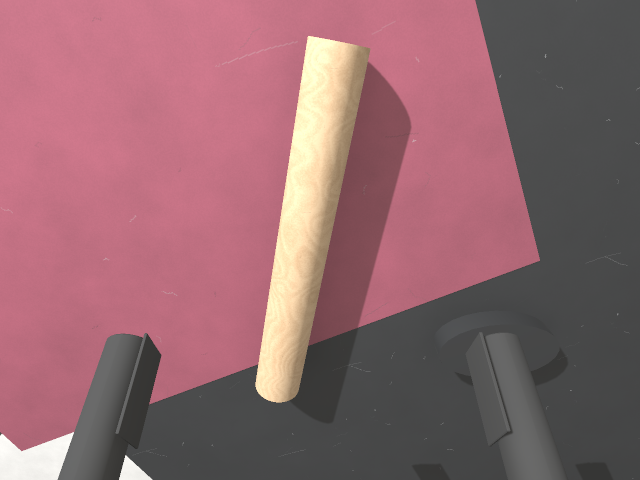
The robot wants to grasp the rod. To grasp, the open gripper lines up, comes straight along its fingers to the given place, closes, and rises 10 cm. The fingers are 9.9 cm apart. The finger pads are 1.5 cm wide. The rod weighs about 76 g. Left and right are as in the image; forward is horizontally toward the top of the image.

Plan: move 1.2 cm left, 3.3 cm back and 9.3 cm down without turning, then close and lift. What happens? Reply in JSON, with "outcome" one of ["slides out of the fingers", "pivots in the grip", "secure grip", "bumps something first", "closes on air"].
{"outcome": "secure grip"}

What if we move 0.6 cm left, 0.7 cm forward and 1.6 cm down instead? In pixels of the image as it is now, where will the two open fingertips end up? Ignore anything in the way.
(151, 297) and (442, 297)

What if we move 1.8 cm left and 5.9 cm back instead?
(132, 471) and (398, 469)

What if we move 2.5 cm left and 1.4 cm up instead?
(48, 378) and (402, 376)

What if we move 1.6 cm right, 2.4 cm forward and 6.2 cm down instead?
(233, 202) and (466, 202)

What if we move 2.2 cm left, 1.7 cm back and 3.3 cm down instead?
(137, 324) and (383, 324)

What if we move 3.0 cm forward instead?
(136, 257) and (488, 257)
